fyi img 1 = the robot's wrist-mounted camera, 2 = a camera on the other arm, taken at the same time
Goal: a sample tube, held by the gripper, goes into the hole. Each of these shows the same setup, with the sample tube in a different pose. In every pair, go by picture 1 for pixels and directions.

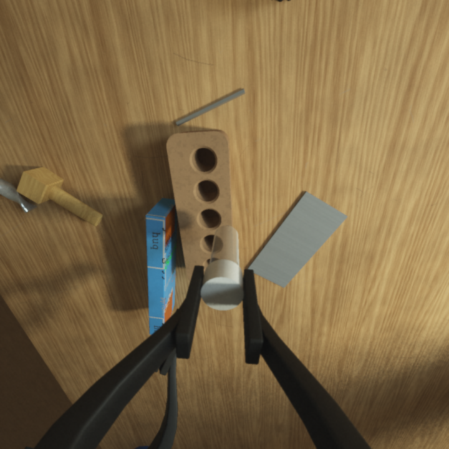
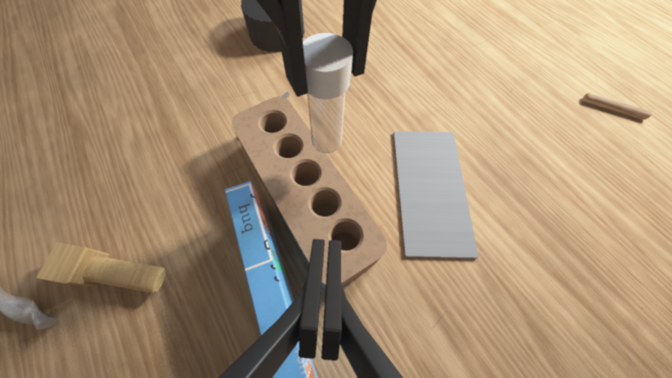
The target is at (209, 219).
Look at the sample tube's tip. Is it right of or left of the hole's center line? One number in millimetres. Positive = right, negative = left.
14.8
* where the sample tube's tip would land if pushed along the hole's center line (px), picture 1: (227, 220)

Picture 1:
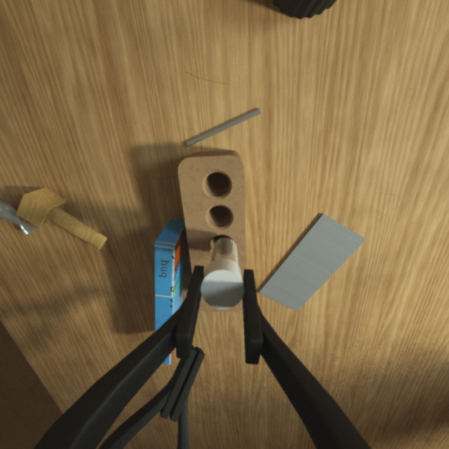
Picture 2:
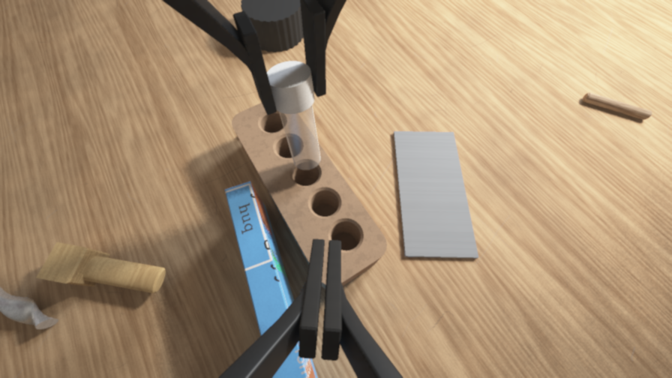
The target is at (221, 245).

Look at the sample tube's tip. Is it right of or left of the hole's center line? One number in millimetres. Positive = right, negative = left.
3.0

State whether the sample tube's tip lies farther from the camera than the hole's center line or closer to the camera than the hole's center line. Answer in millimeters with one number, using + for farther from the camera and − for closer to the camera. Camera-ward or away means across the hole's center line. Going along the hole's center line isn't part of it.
-3.2
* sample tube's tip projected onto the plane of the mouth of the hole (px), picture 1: (225, 242)

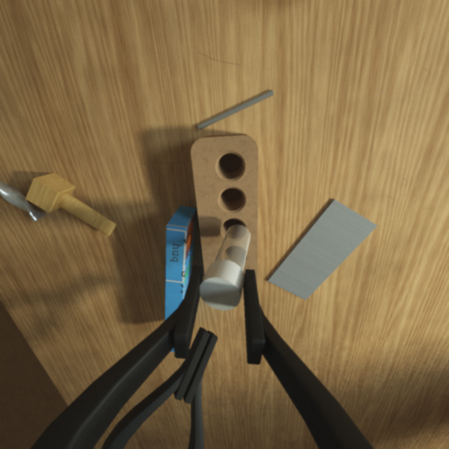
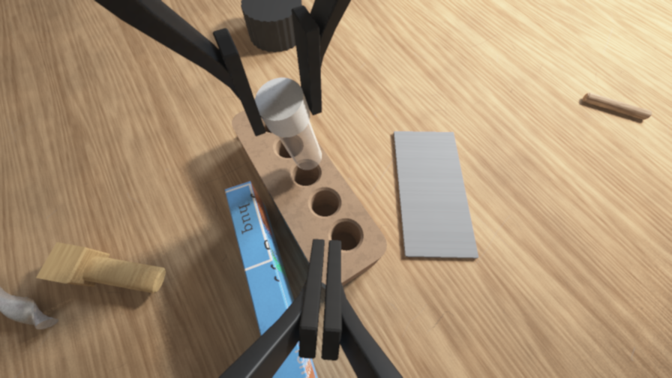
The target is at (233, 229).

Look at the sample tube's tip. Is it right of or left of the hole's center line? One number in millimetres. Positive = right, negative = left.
4.0

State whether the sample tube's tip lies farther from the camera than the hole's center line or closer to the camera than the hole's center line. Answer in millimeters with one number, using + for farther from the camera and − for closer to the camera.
-2.2
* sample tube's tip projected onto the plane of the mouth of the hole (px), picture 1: (238, 227)
